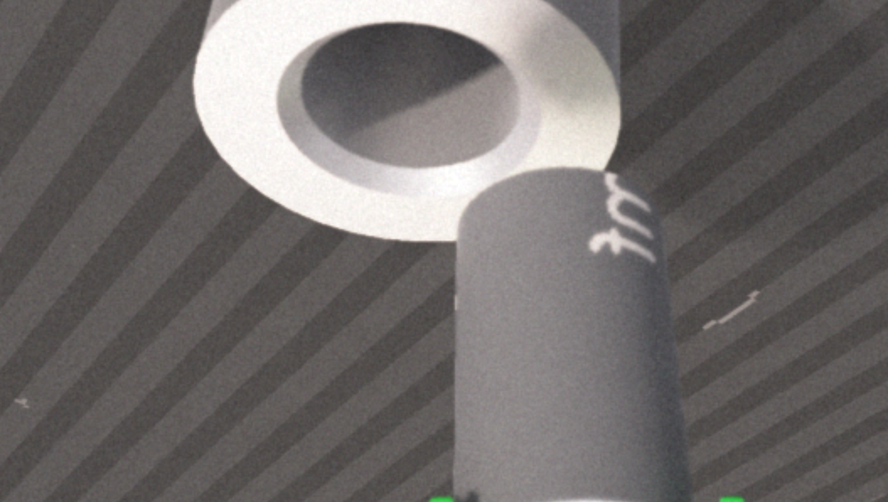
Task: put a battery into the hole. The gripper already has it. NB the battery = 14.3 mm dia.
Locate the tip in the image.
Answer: (559, 227)
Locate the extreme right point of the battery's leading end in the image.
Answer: (660, 229)
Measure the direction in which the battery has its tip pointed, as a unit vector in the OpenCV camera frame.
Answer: [-0.06, -0.75, 0.66]
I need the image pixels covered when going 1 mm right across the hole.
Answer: 13.6
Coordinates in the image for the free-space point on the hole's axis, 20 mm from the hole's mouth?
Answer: (379, 347)
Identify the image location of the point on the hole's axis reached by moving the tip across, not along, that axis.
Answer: (395, 220)
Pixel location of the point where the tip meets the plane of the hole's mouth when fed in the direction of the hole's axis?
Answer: (562, 121)
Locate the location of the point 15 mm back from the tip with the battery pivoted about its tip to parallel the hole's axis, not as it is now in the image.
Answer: (553, 419)
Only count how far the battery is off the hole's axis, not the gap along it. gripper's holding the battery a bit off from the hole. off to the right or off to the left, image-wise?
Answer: to the right
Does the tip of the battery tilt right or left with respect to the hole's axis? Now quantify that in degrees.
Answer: Left, 3.8°
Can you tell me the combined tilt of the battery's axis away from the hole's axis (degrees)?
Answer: 3.8°
